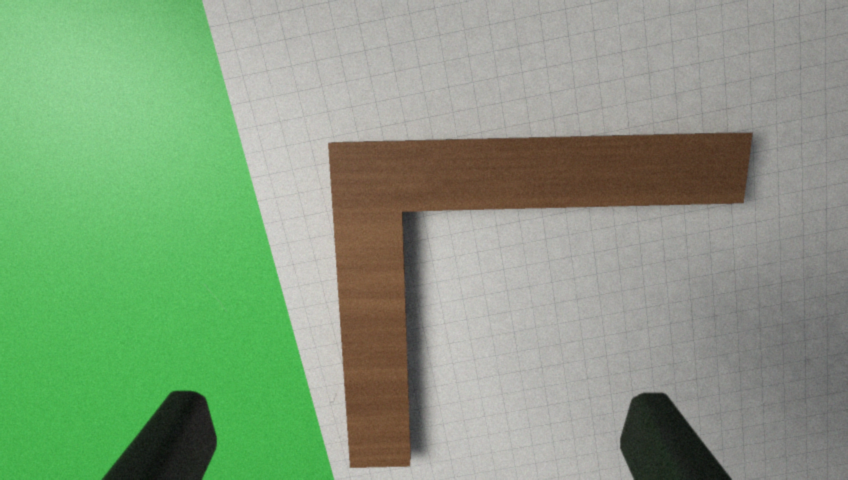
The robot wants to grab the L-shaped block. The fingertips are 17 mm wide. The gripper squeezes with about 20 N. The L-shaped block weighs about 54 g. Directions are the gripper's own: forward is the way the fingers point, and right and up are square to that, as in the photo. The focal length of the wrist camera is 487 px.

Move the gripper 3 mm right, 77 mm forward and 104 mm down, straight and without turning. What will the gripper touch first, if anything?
Nothing

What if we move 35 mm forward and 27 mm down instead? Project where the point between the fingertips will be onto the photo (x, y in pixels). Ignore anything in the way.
(419, 390)
